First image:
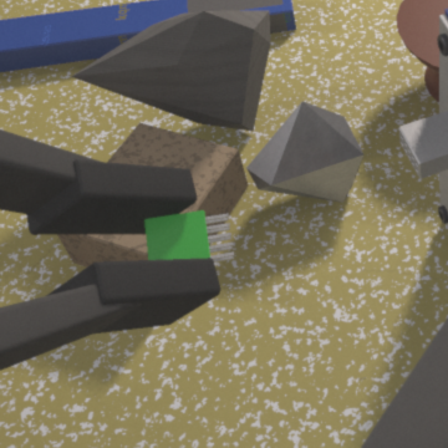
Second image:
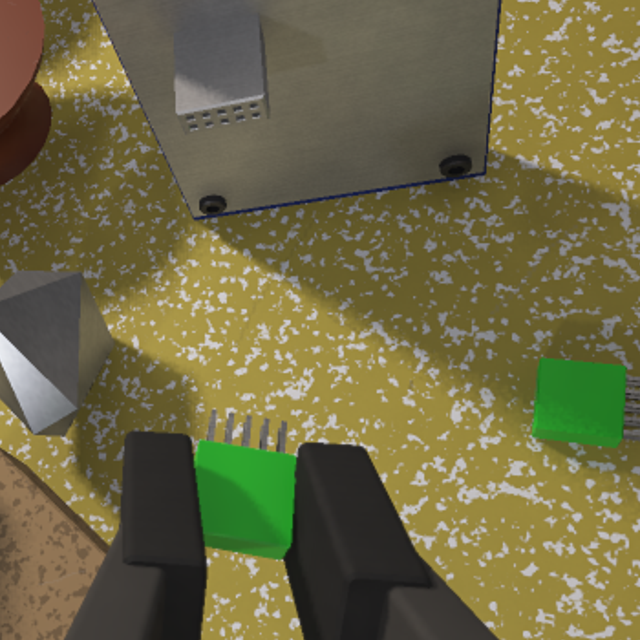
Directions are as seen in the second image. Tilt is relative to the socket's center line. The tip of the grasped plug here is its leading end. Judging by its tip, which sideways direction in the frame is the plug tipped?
Right
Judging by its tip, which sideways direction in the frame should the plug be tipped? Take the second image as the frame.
Left
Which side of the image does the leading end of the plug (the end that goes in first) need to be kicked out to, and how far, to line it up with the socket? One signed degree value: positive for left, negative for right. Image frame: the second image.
7°
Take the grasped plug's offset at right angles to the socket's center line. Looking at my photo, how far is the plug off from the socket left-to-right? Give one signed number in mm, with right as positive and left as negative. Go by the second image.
+1 mm
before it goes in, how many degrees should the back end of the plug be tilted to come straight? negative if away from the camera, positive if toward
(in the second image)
-9°
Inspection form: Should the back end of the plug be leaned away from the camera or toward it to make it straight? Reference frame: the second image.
The back end should be leaned 9° away from the camera.
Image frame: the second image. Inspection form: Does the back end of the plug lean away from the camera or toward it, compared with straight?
The back end leans 9° toward the camera.
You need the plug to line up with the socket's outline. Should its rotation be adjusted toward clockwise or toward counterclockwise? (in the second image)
It should be adjusted toward counterclockwise.
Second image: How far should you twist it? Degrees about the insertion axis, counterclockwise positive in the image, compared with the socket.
+19
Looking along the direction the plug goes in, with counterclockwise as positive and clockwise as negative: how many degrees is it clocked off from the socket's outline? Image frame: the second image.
-19°
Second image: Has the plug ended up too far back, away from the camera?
Yes
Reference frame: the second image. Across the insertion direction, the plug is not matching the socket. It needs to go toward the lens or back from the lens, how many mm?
Toward the lens, 8 mm.
